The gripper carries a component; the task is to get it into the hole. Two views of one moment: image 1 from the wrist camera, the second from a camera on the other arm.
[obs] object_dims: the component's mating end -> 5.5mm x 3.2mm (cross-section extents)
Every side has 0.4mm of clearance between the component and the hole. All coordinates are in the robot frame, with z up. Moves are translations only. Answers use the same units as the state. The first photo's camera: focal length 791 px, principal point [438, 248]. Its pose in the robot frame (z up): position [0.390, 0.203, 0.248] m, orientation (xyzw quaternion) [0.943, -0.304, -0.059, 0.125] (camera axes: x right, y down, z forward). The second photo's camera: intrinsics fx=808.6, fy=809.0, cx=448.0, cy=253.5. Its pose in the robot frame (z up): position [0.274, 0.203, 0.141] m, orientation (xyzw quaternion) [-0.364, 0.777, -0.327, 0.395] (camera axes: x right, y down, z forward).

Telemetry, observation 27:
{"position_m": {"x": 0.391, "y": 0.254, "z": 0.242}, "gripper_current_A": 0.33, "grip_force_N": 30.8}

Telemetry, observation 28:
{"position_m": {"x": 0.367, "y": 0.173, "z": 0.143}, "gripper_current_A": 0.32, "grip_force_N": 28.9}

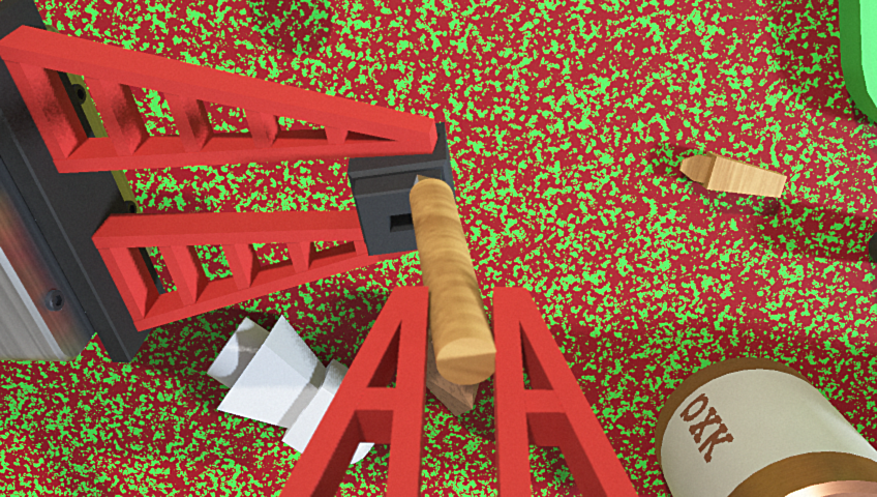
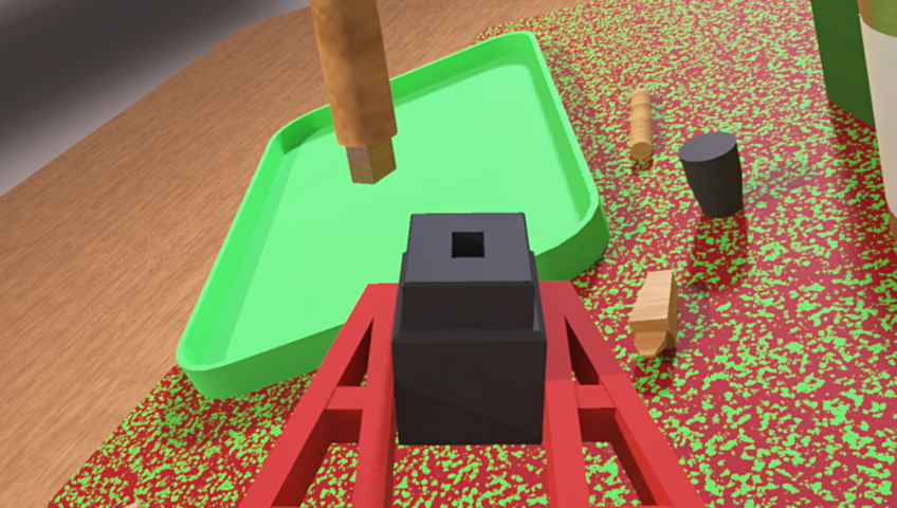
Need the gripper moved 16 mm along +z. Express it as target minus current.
{"x": 0.000, "y": 0.000, "z": 0.016}

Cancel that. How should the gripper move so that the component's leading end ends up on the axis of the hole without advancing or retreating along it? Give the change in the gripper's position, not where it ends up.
{"x": -0.011, "y": -0.006, "z": -0.004}

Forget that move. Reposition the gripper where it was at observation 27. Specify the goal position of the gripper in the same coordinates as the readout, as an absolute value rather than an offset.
{"x": 0.391, "y": 0.254, "z": 0.242}
